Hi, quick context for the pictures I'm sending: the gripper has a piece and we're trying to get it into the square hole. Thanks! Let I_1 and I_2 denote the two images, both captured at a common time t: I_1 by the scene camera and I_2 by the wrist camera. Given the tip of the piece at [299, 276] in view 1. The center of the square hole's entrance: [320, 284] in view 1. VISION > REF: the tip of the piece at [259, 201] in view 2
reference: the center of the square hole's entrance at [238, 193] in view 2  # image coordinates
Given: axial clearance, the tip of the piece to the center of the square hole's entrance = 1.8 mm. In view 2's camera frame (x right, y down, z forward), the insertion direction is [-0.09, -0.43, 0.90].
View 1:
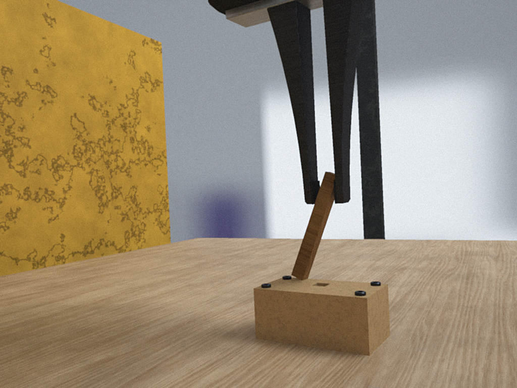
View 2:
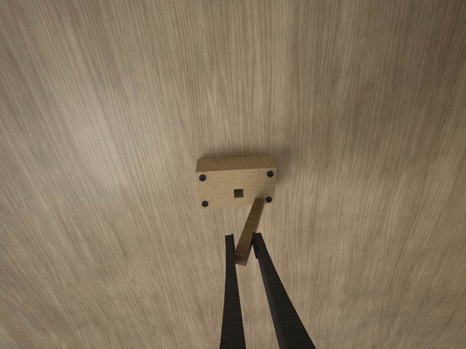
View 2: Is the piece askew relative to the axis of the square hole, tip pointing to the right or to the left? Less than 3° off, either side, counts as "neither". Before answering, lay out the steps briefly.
Tip at [259, 201]
50 mm back along its center line: [246, 240]
If it were straight, that would be at [273, 240]
The difference has a component of 25.7 px to the left
At about 1.4 px/mm, that's 25.7 / 1.4 = 18.4 mm
Its tail end leans asin(18.4 / 50) = 22° that way, so its tip points to the right
Answer: right

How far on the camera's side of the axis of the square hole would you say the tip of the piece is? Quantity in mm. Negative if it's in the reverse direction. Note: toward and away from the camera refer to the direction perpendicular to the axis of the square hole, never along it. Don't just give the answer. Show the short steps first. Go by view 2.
View 2: tip at [259, 201], square hole at [238, 193]
View 1: tip at [299, 276], square hole at [320, 284]
Let g be the gap along the axis, d the offset away from view 2's camera, and s the offset to the right in view 2
s ≈ 15.9 mm
In view 2 it looks 11.5 mm out along the axis: 0.52 g + 0.85 d - 0.07 s = 11.5
In view 1 it looks 5.0 mm out along the axis: 0.98 g + 0.2 d + 0.04 s = 5.0
Solving: g = 1.6 mm, d = 13.8 mm
Answer: -13.8

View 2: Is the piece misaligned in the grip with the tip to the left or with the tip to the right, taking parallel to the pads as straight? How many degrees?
22° right
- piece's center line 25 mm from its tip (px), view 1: [311, 240]
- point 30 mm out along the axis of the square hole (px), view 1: [318, 234]
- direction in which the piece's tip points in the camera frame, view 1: [-0.29, 0.94, 0.18]
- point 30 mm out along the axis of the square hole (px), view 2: [243, 213]
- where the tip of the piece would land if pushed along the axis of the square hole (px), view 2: [259, 200]
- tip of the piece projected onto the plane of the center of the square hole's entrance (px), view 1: [299, 279]

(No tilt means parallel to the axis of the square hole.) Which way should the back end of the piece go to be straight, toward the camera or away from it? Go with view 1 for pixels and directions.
Away from the camera, by 9°.

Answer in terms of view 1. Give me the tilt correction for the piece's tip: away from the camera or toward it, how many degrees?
Toward the camera, 9°

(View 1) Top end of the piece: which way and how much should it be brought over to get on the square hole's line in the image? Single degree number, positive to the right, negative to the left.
-20°

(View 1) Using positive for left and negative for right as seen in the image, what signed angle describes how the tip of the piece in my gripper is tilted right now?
20°
